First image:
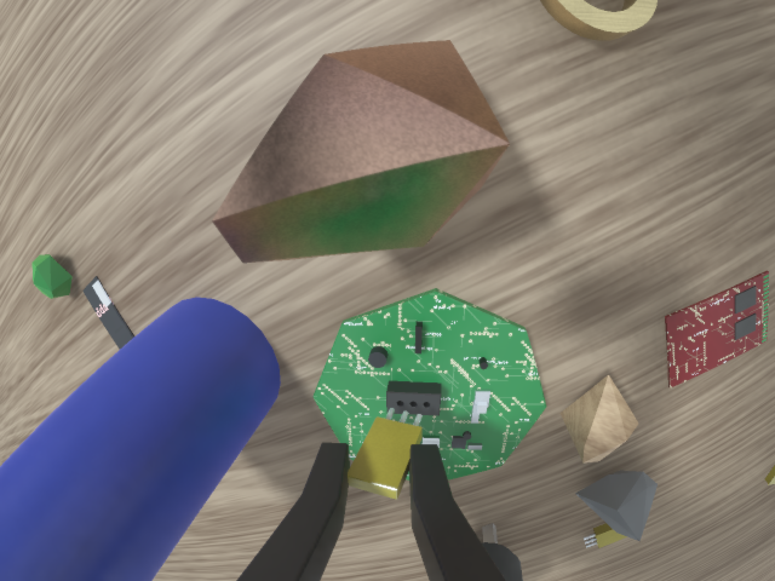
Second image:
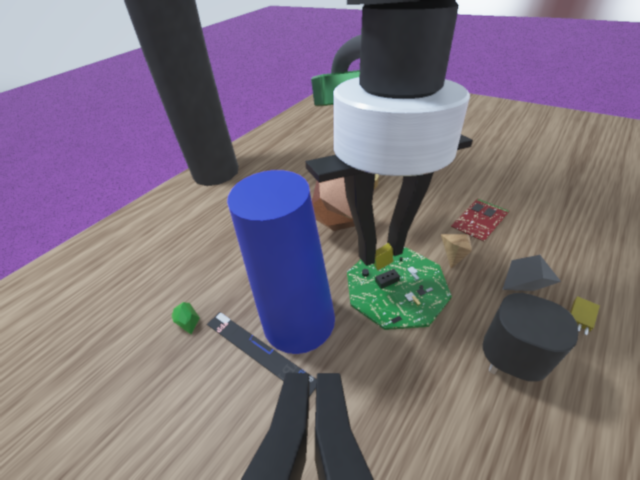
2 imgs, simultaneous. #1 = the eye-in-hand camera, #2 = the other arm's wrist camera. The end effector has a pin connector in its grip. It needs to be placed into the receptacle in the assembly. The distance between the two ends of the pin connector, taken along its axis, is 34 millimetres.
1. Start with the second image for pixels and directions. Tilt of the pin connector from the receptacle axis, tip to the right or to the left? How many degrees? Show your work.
Tip at [384, 267]
30 mm back along its center line: [382, 252]
If it were straight, that would be at [386, 244]
The difference has a component of 3.3 px to the left
At about 1.21 px/mm, that's 3.3 / 1.21 = 2.7 mm
Its back end leans asin(2.7 / 30) = 5° that way, so its tip points to the right
Final answer: 5° right
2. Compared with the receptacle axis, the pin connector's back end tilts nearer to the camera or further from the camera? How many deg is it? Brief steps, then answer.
If it were straight, the pin connector would be seen about 41° from end-on
It's seen about 25° from end-on
Its back end leans 41 - 25 = 16° nearer to the camera, so its tip points further from the camera
Final answer: 16° nearer
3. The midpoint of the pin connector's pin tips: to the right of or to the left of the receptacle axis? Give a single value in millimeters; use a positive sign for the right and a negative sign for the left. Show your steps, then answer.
Tip at [384, 267], receptacle at [387, 275]
Gap along the axis ≈ 9.8 mm
Pushed straight in, it lands at [383, 274]
Its miss has a component of 4.1 px to the left
Scale that way ≈ 1.1 px/mm
Offset = 4.1 / 1.1 = 3.7 mm
Final answer: -3.7
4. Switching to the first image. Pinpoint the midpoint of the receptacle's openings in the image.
[413, 404]
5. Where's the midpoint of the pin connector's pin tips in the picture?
[405, 412]
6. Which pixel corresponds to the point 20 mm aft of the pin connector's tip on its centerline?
[386, 455]
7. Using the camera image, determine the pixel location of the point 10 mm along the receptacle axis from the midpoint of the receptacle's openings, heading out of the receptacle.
[411, 420]
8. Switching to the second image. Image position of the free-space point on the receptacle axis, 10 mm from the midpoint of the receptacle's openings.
[388, 268]
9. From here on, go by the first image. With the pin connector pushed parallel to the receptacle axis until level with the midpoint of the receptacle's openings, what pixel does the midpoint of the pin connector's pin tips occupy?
[407, 397]
